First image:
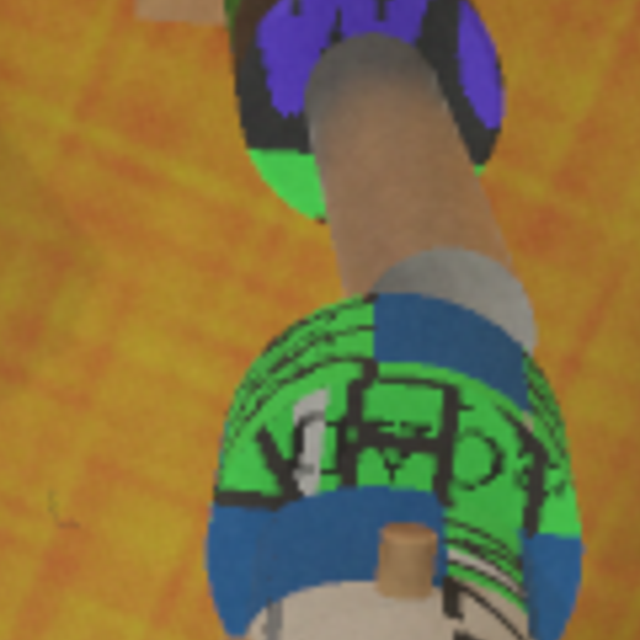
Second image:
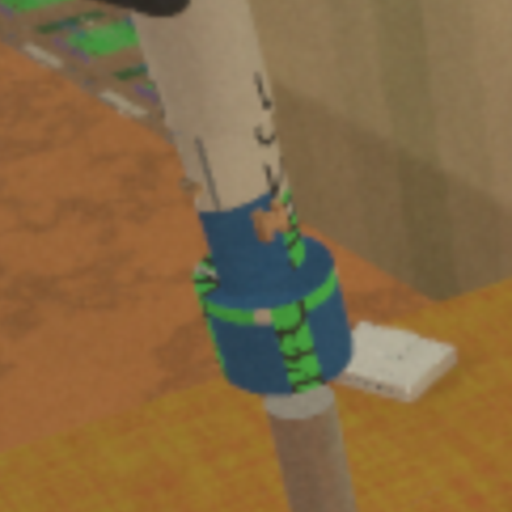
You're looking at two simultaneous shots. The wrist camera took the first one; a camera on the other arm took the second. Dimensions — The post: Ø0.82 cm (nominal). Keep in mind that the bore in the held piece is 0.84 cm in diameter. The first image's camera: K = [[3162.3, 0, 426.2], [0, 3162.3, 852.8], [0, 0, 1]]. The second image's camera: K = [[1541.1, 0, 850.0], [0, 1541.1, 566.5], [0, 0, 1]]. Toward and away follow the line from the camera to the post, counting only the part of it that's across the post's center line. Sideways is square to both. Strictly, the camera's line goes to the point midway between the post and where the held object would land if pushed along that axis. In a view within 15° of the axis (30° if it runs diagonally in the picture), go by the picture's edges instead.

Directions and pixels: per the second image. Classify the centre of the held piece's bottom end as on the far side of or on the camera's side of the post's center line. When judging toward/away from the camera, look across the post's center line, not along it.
Camera's side

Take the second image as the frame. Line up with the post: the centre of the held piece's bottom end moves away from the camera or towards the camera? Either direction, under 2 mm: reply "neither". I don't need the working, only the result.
Away

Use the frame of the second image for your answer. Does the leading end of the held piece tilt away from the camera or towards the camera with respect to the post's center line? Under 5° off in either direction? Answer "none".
none

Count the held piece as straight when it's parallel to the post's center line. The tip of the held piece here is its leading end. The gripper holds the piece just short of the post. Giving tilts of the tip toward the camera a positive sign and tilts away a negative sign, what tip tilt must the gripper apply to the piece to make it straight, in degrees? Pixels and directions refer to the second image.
+3°

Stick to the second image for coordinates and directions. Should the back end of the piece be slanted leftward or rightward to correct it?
It should be slanted rightward.

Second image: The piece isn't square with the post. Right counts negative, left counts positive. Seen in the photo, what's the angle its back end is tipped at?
3°

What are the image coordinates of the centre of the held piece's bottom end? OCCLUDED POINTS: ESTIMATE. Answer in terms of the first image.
[394, 460]

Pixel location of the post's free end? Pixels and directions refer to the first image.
[445, 337]

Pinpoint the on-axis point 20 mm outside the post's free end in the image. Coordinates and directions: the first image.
[489, 477]

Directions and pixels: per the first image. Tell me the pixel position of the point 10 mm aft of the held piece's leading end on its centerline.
[394, 540]

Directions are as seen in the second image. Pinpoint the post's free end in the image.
[299, 399]

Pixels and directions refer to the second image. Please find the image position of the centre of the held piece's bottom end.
[288, 356]

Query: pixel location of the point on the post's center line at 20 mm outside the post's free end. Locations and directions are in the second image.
[267, 253]

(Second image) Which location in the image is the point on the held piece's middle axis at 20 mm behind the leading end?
[246, 206]

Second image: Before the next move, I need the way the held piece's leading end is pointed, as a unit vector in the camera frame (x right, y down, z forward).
[-0.04, 0.70, 0.71]

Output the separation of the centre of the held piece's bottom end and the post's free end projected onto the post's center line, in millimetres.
8.8

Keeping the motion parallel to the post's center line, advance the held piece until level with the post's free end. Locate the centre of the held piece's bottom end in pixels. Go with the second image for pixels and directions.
[302, 418]

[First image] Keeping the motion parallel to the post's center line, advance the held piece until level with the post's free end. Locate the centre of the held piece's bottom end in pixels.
[380, 399]

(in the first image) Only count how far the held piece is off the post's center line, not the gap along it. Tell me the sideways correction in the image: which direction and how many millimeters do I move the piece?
Right, 3.6 mm
